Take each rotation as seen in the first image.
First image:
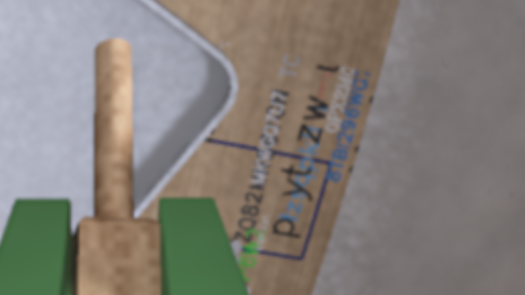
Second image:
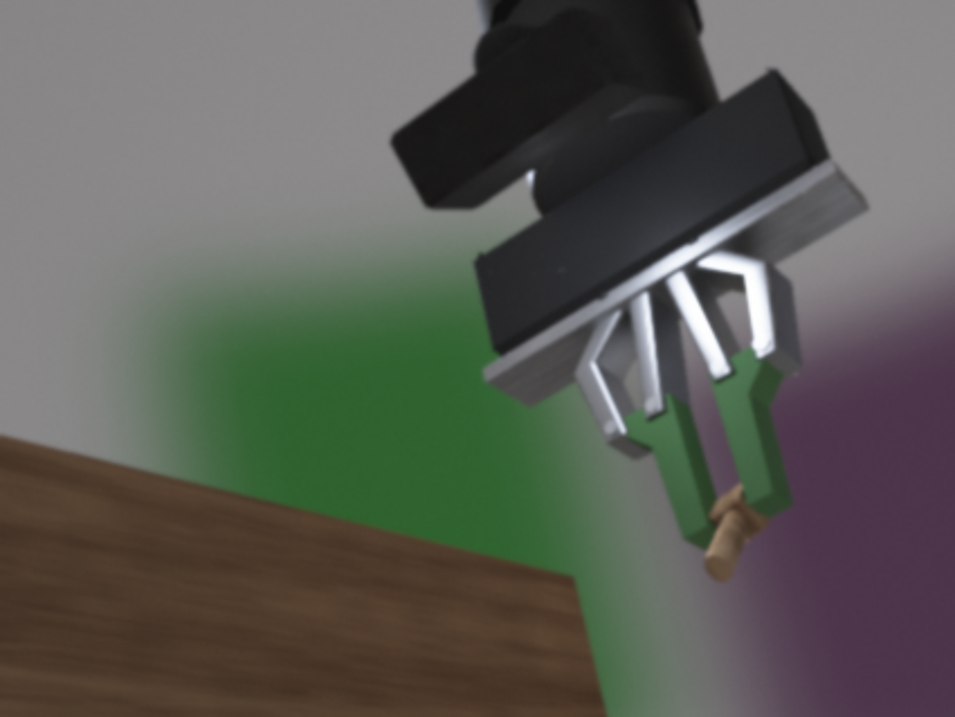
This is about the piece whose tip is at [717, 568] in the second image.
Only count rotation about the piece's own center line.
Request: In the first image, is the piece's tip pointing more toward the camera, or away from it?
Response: away
